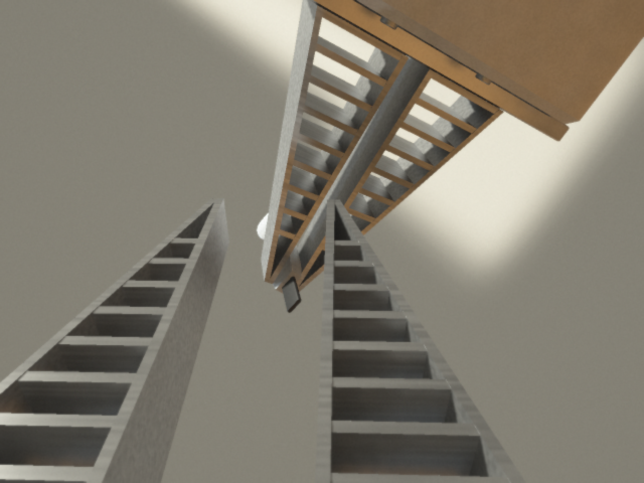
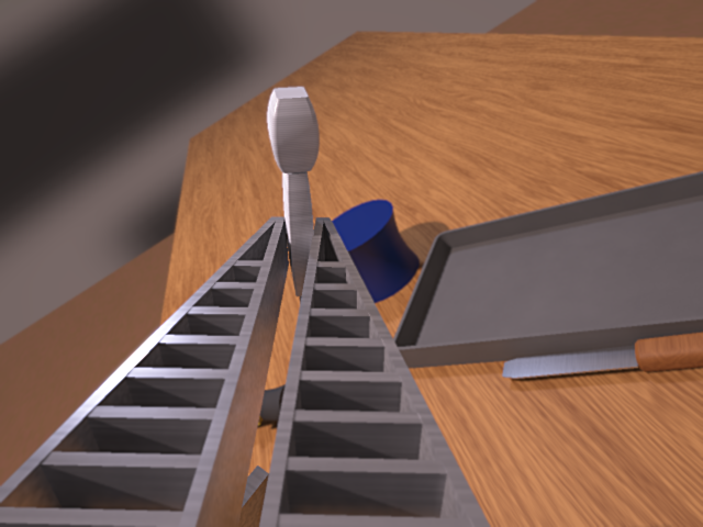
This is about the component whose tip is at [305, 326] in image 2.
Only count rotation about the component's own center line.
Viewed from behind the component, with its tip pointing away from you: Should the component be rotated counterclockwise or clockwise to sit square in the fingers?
Clockwise

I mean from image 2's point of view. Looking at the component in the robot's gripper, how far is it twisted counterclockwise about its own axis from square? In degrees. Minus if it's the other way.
13

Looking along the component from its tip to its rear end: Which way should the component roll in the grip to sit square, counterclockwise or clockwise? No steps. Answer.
Counterclockwise

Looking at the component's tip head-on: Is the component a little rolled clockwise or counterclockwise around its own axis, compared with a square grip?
Clockwise
